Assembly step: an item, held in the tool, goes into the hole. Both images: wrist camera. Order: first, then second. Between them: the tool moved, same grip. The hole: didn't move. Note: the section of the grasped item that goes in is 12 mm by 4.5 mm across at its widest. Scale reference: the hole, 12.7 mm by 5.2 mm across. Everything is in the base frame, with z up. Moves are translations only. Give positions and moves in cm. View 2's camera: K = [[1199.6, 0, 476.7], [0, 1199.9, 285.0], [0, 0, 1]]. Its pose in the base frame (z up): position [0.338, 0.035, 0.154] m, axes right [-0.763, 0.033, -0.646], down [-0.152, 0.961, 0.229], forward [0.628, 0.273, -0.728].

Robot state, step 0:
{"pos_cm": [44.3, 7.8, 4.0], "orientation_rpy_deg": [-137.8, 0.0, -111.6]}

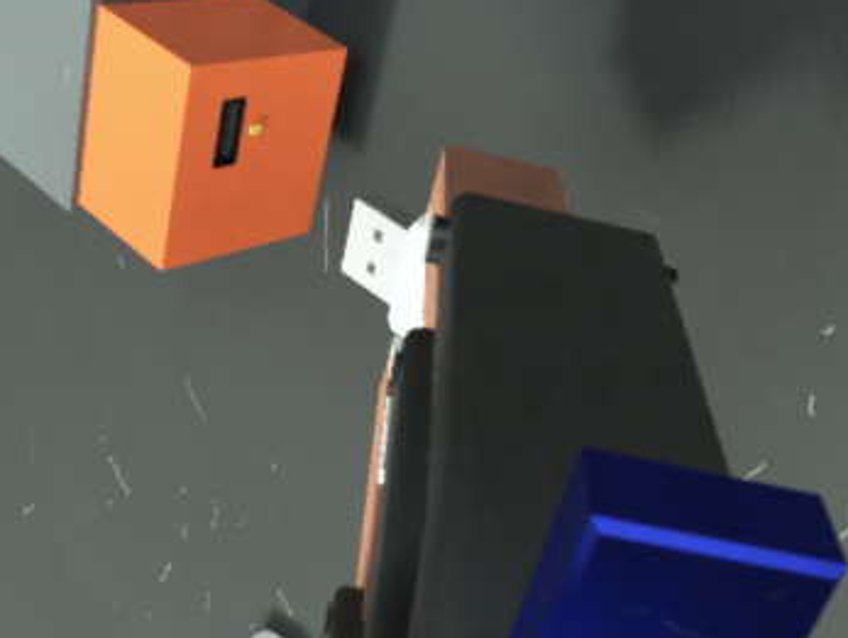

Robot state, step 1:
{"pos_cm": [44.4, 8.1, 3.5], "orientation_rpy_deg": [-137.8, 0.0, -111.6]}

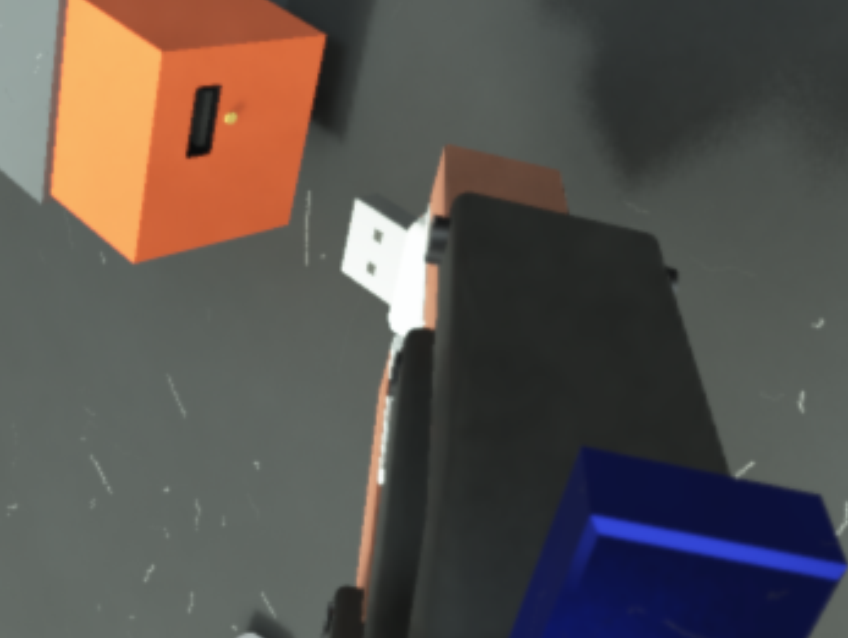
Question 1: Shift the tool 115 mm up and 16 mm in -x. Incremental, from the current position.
[-1.6, 0.0, 11.5]
